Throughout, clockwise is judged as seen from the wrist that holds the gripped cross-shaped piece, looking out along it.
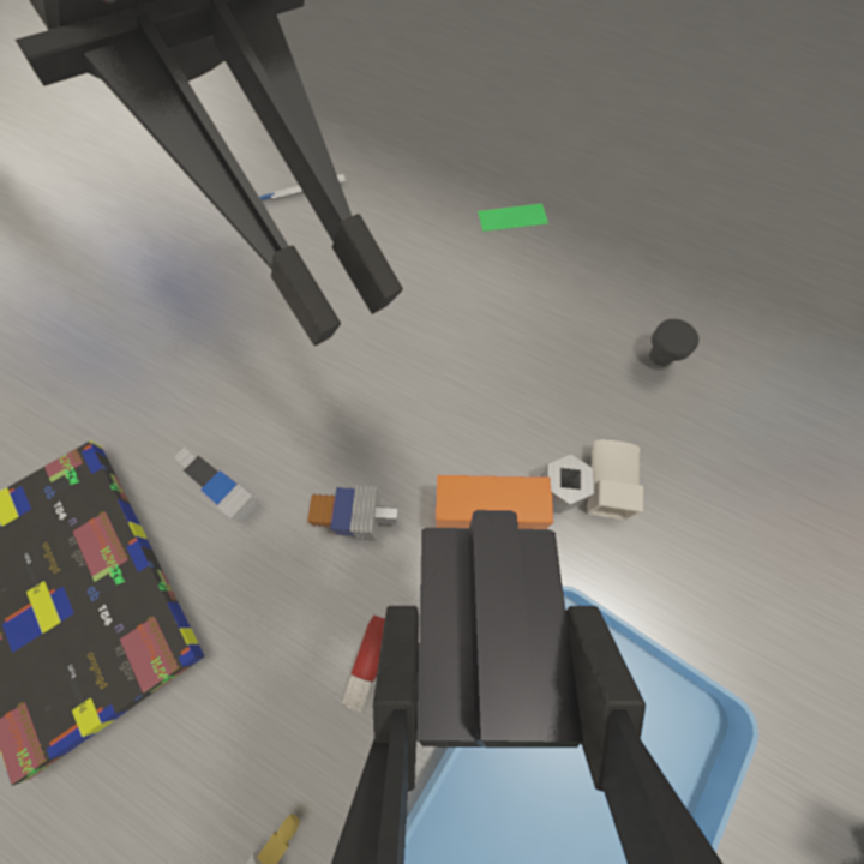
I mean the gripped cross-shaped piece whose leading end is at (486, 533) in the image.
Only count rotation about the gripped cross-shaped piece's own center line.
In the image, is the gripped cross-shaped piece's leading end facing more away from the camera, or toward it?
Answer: away
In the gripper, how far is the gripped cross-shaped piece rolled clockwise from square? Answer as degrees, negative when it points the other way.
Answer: 2
